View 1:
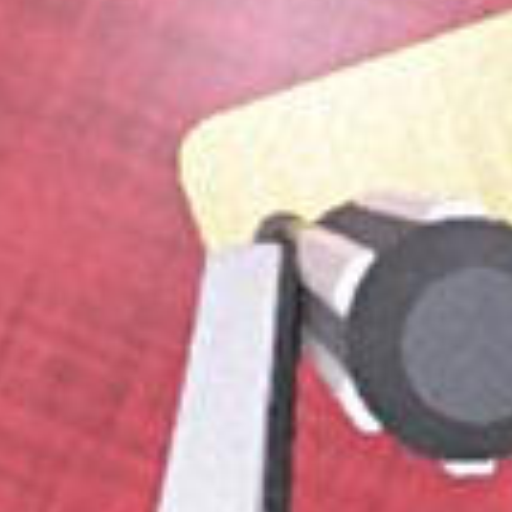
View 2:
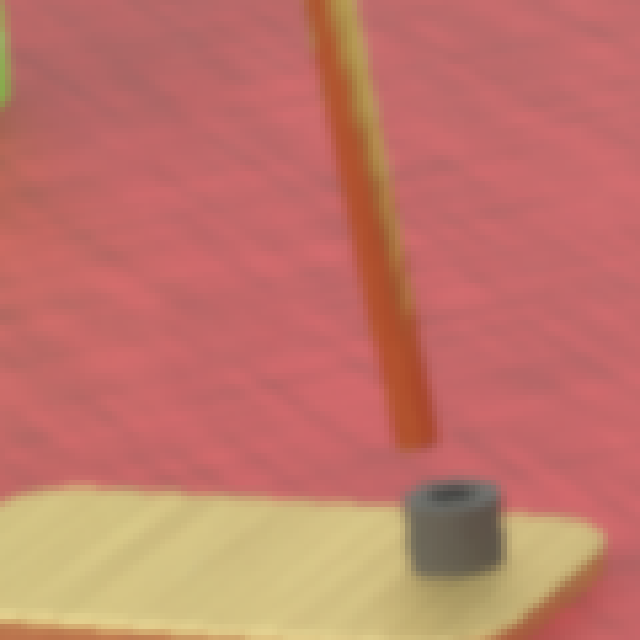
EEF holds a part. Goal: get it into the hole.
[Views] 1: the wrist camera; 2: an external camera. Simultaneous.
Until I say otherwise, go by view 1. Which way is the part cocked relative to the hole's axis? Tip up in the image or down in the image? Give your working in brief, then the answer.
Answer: Tip at [296, 236]
50 mm back along its center line: [332, 257]
If it were straight, that would be at [294, 290]
The difference has a component of 31.5 px up in the image
At about 9.33 px/mm, that's 31.5 / 9.33 = 3.4 mm
Its tail end leans asin(3.4 / 50) = 4° that way, so its tip points down in the image
Answer: Down
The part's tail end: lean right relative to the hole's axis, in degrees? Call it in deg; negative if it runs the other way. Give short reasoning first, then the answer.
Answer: Tip at [296, 236]
50 mm back along its center line: [332, 257]
If it were straight, that would be at [294, 290]
The difference has a component of 38.3 px right
At about 9.43 px/mm, that's 38.3 / 9.43 = 4.1 mm
Its tail end leans asin(4.1 / 50) = 5° that way, so its tip points left
Answer: 5
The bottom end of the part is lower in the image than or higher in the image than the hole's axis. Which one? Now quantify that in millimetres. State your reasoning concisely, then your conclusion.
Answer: Tip at [296, 236], hole at [282, 245]
Gap along the axis ≈ 4.5 mm
Pushed straight in, it lands at [296, 232]
Its miss has a component of 12.7 px up in the image
Scale that way ≈ 7.31 px/mm
Offset = 12.7 / 7.31 = 1.7 mm
Answer: Higher, 1.7 mm
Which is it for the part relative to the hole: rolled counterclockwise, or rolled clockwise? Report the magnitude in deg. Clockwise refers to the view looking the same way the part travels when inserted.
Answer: Hard to tell from this view: probably between 46° clockwise and 12° clockwise. A closer look or another angle would help.
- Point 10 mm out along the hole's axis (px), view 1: [281, 254]
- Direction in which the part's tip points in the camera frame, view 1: [-0.14, -0.04, 0.99]
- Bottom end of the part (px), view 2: [417, 445]
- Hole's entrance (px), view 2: [452, 494]
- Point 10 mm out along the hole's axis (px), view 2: [442, 380]
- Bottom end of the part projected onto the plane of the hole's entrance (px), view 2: [422, 496]
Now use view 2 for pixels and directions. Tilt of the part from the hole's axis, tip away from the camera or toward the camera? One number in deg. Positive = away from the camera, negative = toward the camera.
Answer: -1
